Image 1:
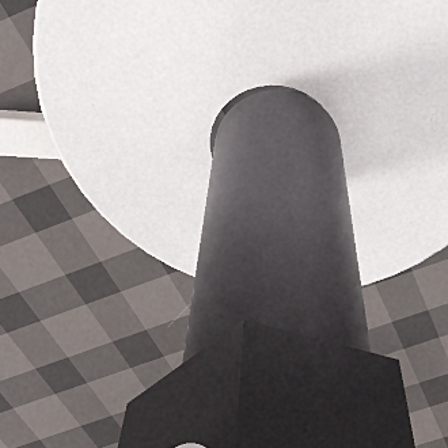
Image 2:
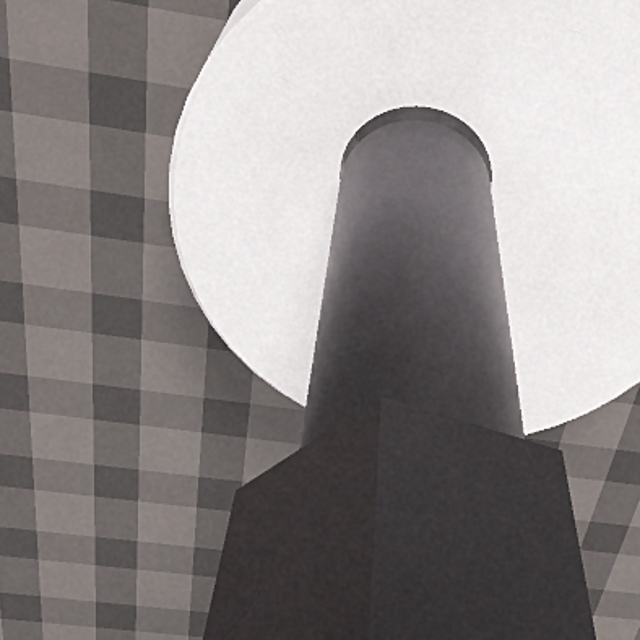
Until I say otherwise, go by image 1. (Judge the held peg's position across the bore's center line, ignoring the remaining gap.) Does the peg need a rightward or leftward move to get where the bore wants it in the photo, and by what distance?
Leftward, 1.0 mm
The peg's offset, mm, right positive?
1.0 mm
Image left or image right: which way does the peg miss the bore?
Image right
